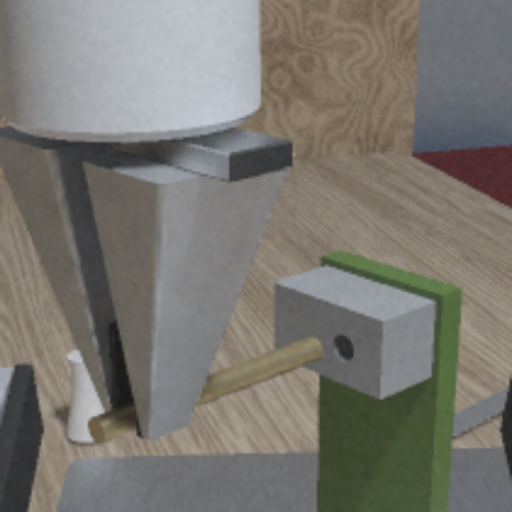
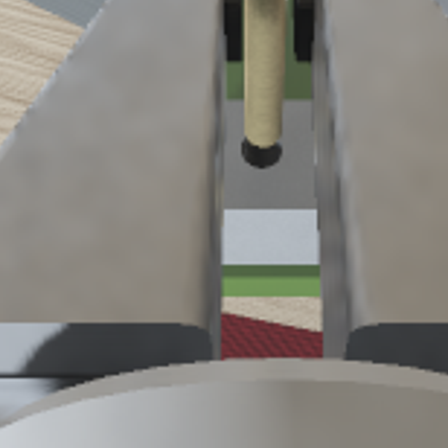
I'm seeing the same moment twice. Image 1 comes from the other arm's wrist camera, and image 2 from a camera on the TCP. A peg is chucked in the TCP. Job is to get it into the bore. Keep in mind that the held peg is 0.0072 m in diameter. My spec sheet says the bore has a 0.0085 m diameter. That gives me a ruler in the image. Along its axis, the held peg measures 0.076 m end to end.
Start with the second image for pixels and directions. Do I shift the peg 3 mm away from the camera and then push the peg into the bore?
Yes. It's already straight, so go ahead.
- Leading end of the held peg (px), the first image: (314, 348)
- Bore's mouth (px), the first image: (343, 348)
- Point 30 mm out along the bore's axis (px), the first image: (269, 376)
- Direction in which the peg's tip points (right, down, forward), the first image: [0.74, -0.27, 0.61]
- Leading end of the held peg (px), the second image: (263, 130)
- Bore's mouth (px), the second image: (261, 149)
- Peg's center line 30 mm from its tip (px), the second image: (265, 32)
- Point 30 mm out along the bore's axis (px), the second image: (263, 59)
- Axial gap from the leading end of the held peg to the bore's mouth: 12 mm
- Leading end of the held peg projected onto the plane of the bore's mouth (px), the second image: (262, 163)
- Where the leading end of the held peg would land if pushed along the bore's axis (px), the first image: (343, 337)
